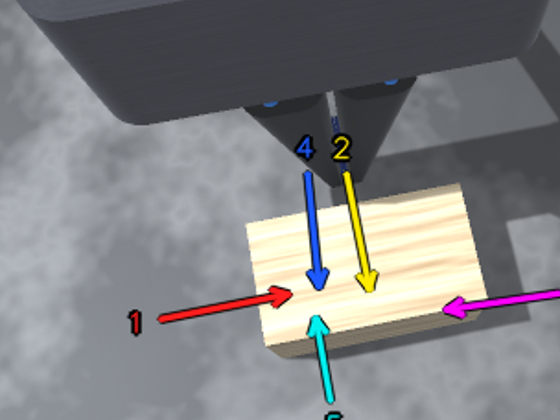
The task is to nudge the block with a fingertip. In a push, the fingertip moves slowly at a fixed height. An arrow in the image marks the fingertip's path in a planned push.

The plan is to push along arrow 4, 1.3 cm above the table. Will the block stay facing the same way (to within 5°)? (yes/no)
no
